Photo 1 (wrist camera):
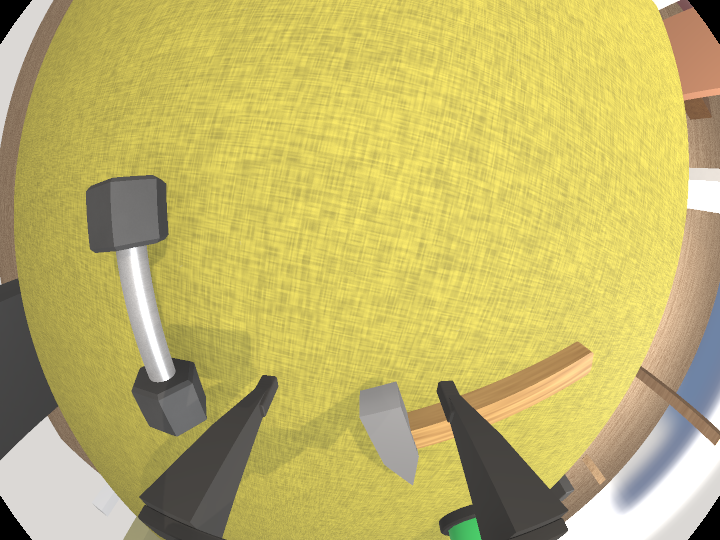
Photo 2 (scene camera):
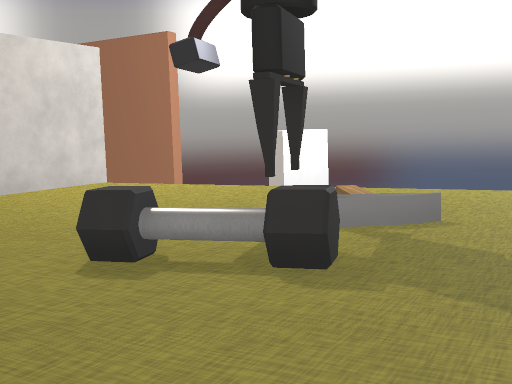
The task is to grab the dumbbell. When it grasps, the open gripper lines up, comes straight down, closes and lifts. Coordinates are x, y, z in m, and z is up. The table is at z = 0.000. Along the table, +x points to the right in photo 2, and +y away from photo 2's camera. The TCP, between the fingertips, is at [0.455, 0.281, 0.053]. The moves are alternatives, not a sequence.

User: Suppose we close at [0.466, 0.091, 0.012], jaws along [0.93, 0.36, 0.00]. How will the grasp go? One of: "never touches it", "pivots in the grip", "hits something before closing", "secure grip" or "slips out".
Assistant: slips out

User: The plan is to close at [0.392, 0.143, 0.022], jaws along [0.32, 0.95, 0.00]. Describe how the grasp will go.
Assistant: It's held firmly, and lifts cleanly.

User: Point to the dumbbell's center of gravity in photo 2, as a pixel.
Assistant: [207, 224]

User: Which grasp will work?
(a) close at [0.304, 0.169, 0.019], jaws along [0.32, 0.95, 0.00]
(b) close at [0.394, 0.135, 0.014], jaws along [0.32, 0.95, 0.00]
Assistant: (b)
